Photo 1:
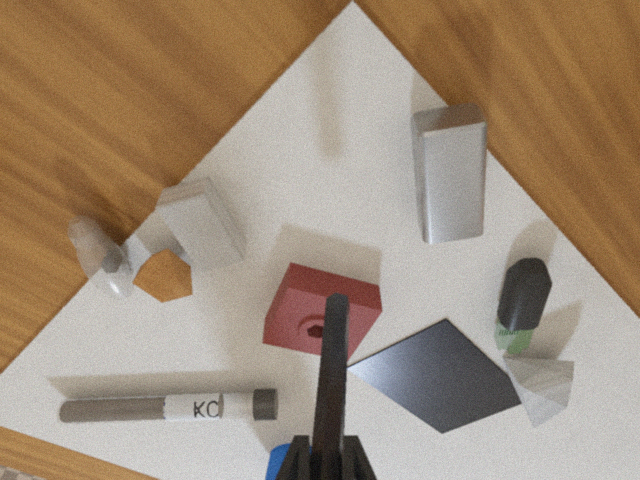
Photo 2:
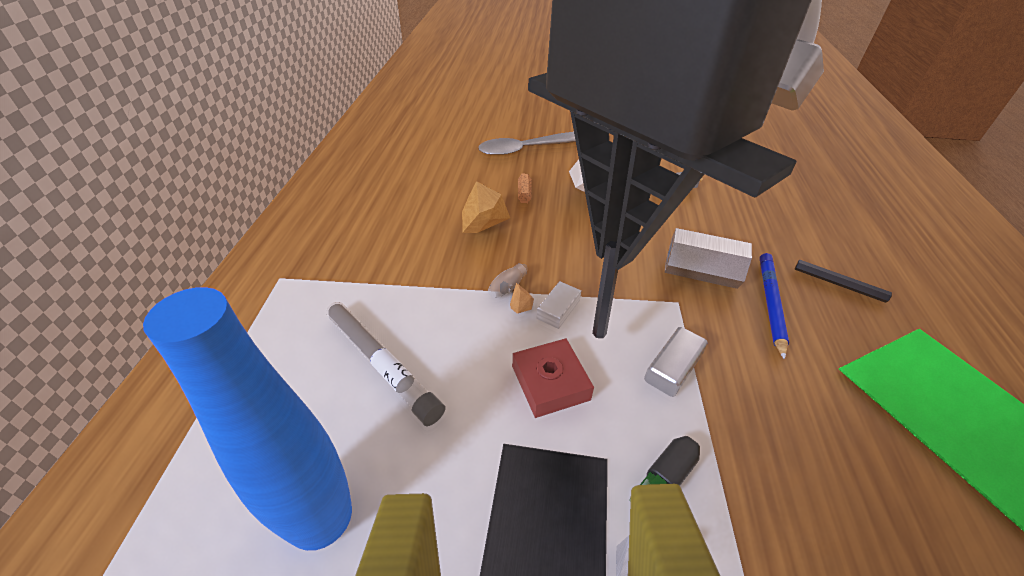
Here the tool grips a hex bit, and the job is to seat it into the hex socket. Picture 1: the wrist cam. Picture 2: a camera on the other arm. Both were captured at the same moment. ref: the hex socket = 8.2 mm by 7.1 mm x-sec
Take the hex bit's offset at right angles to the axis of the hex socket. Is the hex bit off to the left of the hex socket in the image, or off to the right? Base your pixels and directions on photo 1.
It's off to the right.

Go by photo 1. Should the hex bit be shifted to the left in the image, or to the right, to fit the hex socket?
It should be shifted to the left.

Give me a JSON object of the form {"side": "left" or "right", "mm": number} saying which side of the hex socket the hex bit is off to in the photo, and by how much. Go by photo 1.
{"side": "right", "mm": 7}

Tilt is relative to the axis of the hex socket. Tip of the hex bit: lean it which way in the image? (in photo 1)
Left

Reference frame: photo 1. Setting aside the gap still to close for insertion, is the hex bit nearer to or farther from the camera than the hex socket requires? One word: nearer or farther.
nearer

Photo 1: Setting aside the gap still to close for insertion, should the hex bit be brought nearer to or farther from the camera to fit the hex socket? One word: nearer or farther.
farther

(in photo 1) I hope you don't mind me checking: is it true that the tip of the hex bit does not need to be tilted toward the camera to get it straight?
No

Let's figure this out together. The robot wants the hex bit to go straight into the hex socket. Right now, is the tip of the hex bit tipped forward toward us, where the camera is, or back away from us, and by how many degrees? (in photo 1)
Back away from us, 4 degrees.
